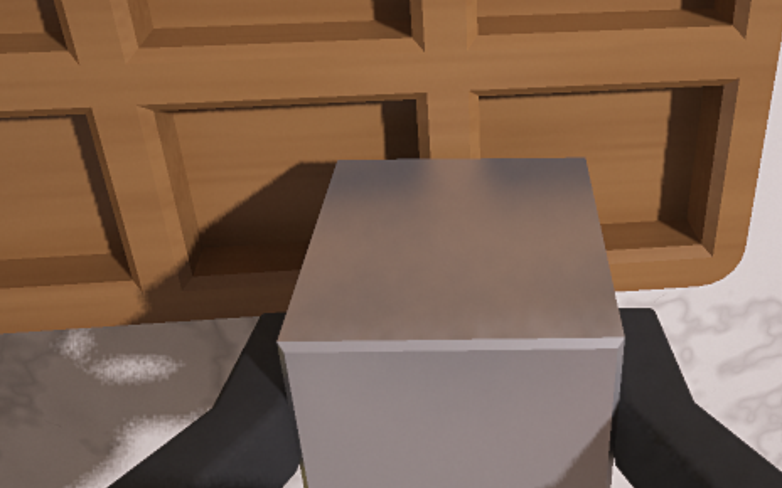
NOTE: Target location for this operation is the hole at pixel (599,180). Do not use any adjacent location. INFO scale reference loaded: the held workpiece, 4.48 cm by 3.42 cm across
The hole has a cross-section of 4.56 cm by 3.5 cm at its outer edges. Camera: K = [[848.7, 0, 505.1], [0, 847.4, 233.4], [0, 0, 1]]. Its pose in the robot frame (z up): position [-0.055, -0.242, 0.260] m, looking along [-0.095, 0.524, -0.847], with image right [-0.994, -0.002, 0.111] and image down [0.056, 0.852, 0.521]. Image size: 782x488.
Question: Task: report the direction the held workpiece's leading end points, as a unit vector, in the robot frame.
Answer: [-0.09, 0.00, -1.00]
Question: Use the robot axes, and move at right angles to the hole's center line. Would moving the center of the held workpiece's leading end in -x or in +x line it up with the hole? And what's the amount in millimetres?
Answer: 26 mm -x
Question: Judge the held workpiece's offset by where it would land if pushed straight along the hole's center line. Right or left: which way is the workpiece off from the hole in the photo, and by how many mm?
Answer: Left, 28 mm
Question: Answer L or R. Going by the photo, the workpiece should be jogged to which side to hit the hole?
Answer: R
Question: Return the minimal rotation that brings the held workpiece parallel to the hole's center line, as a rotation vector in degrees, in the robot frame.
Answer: [0, -5, 0]
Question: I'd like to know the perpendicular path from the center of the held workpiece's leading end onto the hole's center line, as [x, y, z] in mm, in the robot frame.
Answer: [-26.4, -9.5, 0.0]
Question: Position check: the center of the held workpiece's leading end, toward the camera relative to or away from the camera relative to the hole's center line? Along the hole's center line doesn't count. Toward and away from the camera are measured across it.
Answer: away
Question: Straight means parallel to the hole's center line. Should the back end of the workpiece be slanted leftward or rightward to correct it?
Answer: It should be slanted rightward.
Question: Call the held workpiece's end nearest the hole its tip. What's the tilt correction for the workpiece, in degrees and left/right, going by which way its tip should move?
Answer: 5° left
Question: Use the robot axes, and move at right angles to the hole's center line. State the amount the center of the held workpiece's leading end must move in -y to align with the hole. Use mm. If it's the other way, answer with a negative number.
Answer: 9
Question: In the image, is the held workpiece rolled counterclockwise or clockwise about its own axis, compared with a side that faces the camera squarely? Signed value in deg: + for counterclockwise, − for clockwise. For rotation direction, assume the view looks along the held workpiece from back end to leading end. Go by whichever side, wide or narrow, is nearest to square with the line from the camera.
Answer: 4
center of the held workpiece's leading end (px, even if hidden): [464, 236]
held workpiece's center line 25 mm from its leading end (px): [461, 314]
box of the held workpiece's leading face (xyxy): [344, 160, 579, 305]
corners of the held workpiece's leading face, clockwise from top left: [344, 162], [579, 160], [572, 302], [360, 305]
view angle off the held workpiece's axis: 32 deg
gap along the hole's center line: 2 mm
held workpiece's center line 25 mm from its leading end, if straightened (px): [475, 314]
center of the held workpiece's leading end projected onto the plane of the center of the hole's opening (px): [463, 230]
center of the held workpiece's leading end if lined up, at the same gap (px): [602, 185]
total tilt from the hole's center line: 5 deg
